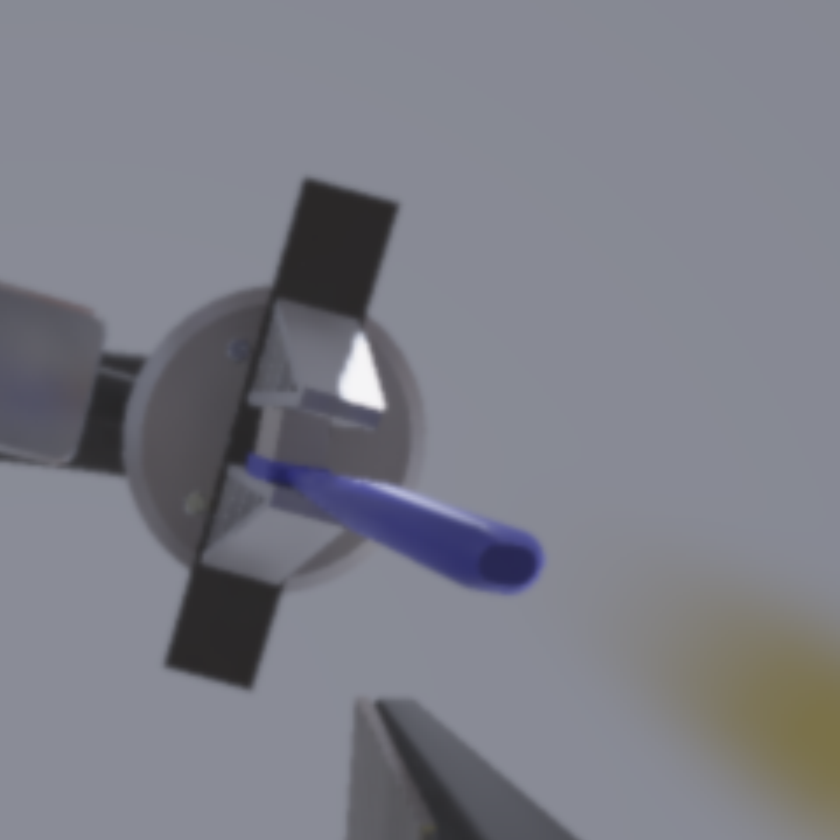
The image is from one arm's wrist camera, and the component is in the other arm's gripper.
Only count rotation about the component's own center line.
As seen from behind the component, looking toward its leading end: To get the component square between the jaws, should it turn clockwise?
No

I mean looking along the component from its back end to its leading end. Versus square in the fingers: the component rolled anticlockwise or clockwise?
Clockwise

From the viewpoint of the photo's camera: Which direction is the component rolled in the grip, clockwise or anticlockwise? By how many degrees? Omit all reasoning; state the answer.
Anticlockwise, 6°
